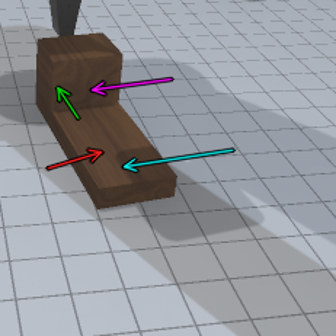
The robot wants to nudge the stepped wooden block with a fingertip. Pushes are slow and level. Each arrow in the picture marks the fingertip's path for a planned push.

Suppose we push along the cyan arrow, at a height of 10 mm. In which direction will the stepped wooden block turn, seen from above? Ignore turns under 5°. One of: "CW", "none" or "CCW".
CW
